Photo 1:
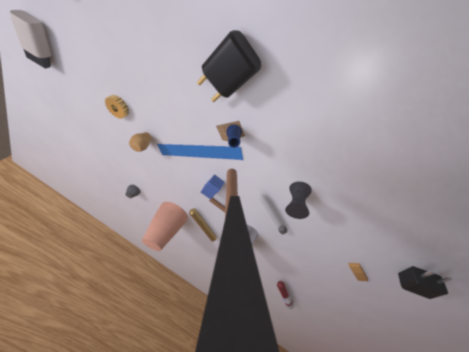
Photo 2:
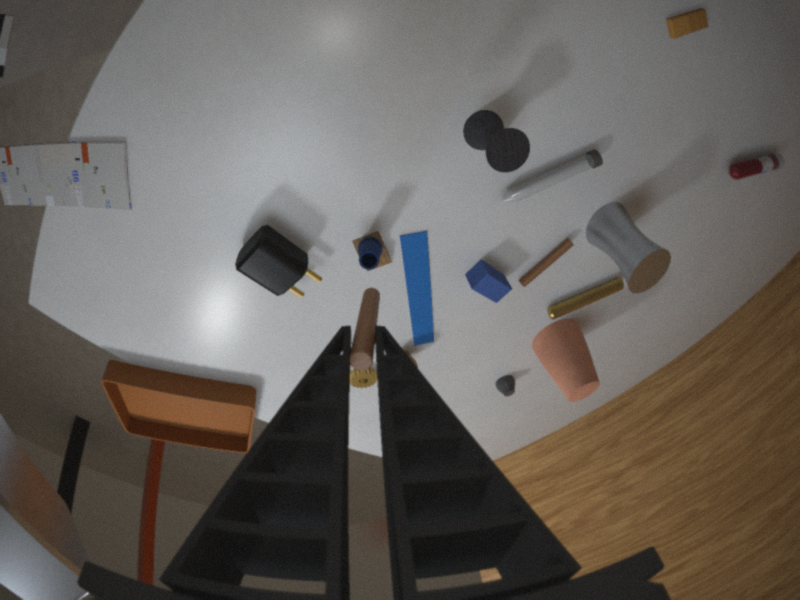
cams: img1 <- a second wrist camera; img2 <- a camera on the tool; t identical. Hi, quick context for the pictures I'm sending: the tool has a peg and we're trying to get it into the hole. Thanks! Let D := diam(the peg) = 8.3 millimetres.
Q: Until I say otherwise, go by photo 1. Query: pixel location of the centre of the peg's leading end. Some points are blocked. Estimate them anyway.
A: (231, 172)
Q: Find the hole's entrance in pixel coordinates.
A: (234, 142)
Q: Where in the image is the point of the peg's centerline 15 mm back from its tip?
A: (231, 183)
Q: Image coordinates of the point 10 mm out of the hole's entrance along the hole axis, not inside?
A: (234, 147)
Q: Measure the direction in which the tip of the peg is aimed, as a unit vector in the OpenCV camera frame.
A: [-0.01, -0.55, 0.84]
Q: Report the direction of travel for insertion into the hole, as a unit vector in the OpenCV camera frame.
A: [-0.01, -0.59, 0.81]
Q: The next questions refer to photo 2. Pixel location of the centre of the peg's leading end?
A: (371, 295)
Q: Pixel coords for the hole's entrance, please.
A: (369, 260)
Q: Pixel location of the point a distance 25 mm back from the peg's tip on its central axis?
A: (367, 319)
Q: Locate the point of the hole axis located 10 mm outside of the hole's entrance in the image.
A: (368, 265)
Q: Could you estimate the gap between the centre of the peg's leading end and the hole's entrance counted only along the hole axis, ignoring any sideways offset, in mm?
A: 47.7 mm
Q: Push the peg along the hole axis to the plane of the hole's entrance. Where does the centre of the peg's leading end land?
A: (373, 263)
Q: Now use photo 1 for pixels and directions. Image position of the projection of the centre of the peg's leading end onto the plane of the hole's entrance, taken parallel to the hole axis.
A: (232, 144)
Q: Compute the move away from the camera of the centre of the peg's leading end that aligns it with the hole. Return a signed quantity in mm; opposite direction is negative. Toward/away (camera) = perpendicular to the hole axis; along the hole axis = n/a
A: -2.8
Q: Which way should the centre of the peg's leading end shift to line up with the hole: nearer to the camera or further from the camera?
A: Nearer
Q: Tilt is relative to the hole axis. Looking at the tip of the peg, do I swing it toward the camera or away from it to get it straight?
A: Toward
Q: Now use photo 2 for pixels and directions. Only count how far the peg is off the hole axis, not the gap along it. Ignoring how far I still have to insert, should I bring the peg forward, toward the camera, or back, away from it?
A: I should bring it forward.
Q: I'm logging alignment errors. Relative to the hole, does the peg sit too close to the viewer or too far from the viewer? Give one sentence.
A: It sits too far from the viewer.
